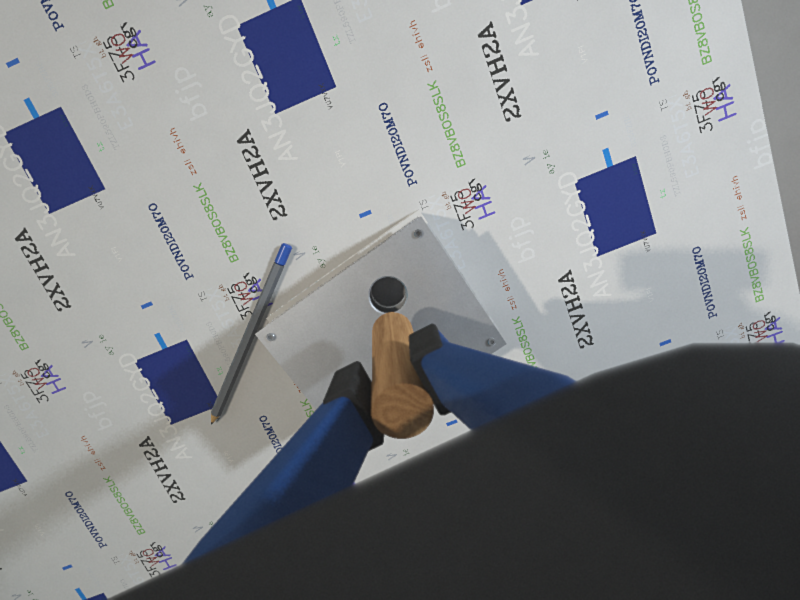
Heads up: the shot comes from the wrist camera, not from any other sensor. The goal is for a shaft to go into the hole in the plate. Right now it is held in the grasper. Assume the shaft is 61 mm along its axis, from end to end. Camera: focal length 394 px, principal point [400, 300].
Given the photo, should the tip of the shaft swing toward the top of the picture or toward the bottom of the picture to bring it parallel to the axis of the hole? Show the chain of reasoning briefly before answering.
Tip at [392, 331]
50 mm back along its center line: [400, 391]
If it were straight, that would be at [391, 379]
The difference has a component of 12.3 px toward the bottom of the picture
At about 3.21 px/mm, that's 12.3 / 3.21 = 3.8 mm
Its rear end leans asin(3.8 / 50) = 4° that way, so its tip points toward the top of the picture
Answer: down
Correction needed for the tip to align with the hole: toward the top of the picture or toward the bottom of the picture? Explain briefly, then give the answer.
Tip at [392, 331], hole at [388, 295]
Gap along the axis ≈ 26.0 mm
Pushed straight in, it lands at [392, 316]
Its miss has a component of 20.7 px toward the bottom of the picture
Scale that way ≈ 2.05 px/mm
Offset = 20.7 / 2.05 = 10.1 mm
Answer: up
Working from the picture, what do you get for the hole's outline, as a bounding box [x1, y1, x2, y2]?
[369, 277, 406, 313]
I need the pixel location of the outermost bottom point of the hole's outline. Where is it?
[388, 313]
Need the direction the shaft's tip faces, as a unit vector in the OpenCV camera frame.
[-0.06, -0.28, 0.96]
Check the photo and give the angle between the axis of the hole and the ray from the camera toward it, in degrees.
11°
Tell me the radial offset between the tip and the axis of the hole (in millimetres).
10.3 mm
